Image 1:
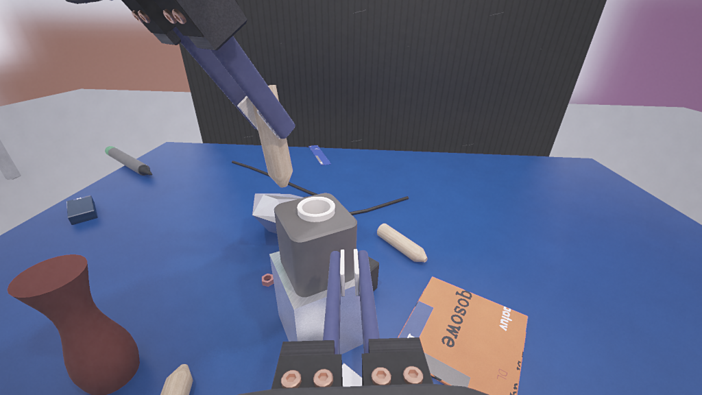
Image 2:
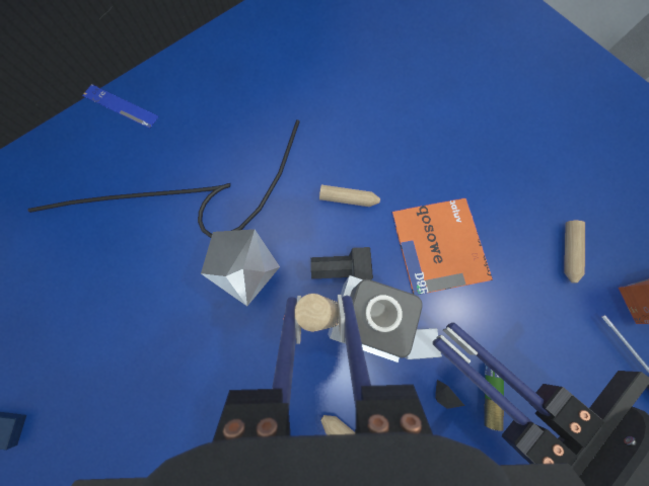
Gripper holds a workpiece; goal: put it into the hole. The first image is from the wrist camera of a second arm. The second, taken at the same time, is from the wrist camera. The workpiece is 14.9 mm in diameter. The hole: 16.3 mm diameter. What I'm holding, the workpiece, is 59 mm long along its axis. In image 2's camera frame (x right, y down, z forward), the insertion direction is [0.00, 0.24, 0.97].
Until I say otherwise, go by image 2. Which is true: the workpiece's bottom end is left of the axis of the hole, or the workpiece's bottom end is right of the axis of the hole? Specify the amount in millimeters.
left, 30.7 mm
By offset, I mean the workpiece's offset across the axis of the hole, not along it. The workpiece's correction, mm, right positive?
30.7 mm
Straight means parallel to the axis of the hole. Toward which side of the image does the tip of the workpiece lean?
Right
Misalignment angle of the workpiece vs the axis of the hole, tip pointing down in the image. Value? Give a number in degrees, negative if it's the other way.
0
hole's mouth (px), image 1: [316, 205]
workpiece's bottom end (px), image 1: [283, 186]
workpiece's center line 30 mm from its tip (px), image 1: [273, 139]
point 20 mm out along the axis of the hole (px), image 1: [314, 174]
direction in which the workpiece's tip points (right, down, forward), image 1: [0.11, 0.91, 0.39]
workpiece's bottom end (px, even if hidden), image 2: [332, 313]
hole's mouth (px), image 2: [384, 313]
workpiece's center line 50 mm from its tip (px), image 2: [317, 312]
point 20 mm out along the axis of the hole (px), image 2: [391, 312]
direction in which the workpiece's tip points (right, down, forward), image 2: [0.17, 0.24, 0.96]
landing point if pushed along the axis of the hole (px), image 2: [332, 313]
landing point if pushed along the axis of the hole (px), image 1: [283, 187]
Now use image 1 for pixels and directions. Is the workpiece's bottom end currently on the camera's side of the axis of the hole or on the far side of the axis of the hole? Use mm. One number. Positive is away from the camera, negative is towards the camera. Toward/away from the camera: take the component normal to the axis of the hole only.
24.7
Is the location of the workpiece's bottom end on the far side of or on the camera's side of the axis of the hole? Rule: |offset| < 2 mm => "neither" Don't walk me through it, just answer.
far side
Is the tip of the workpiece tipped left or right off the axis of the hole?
right
